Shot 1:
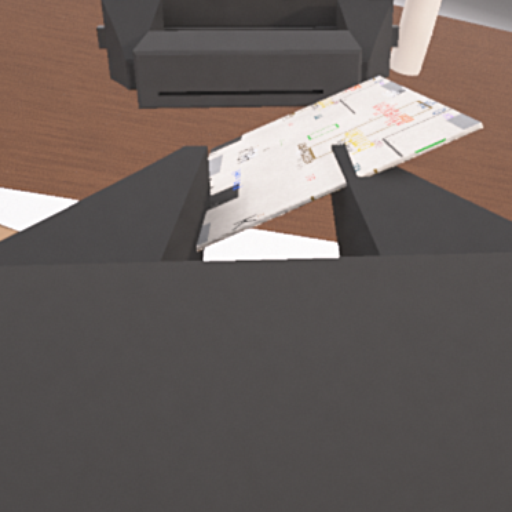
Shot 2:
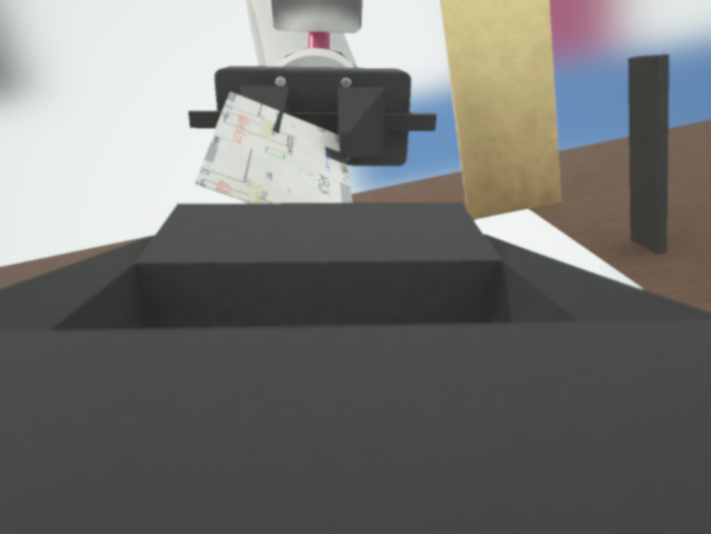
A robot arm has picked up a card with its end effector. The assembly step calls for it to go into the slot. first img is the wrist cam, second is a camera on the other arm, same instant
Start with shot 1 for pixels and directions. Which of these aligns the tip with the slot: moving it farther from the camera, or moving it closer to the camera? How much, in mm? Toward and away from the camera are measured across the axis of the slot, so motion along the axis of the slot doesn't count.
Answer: 0 mm
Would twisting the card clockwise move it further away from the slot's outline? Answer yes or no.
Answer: No
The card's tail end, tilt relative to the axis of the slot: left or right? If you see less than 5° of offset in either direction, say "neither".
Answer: neither
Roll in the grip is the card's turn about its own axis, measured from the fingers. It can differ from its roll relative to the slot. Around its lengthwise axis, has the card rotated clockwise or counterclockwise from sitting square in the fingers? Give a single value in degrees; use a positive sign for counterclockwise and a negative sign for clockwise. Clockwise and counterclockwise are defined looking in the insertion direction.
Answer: 22.8
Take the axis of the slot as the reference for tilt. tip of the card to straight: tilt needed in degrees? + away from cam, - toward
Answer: -9.1°
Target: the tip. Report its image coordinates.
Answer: (295, 113)
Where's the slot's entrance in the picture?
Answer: (241, 92)
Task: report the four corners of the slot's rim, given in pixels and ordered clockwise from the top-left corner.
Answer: (160, 91), (321, 89), (321, 94), (160, 96)
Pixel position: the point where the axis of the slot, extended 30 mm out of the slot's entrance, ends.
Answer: (239, 121)
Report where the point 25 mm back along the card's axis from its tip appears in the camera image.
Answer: (302, 128)
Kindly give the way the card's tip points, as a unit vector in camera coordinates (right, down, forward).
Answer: [-0.11, -0.25, 0.96]
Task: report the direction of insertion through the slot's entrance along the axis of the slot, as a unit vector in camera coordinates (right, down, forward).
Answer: [-0.09, -0.40, 0.91]
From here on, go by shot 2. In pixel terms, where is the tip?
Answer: (279, 212)
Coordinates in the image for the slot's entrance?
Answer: (333, 248)
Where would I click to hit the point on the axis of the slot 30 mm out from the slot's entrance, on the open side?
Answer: (331, 210)
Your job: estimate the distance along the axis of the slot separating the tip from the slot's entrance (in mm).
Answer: 26
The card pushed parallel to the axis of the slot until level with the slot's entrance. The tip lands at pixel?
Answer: (272, 246)
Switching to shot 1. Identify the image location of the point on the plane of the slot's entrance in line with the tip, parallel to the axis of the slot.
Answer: (291, 90)
